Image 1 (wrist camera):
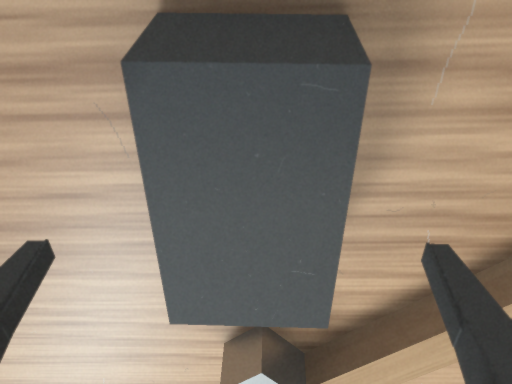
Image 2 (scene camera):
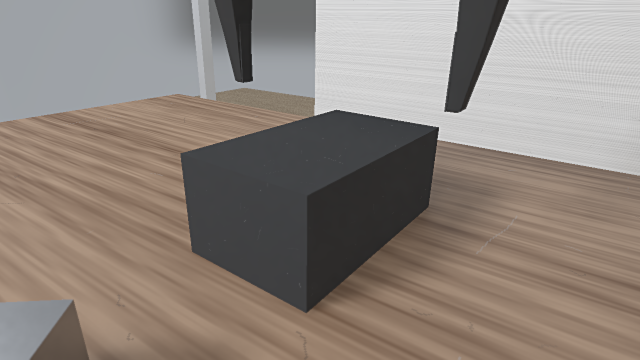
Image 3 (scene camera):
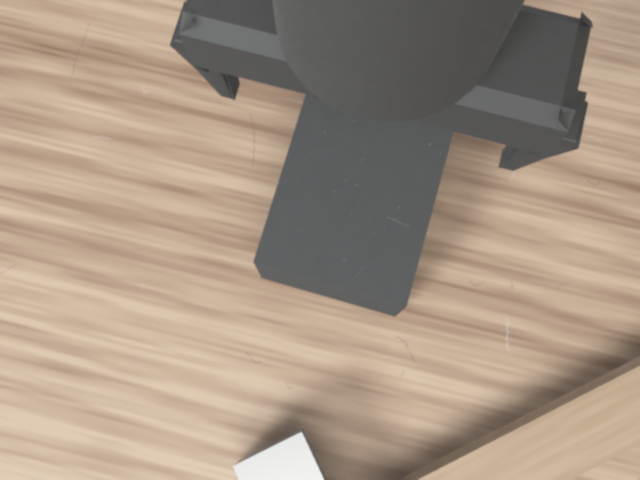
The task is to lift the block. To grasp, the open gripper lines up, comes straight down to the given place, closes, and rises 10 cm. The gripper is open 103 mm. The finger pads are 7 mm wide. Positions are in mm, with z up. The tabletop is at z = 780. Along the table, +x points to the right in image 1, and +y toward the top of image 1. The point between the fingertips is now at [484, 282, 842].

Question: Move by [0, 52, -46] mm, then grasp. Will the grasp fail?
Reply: Yes

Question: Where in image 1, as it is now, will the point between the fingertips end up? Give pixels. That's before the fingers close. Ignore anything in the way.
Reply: [241, 9]
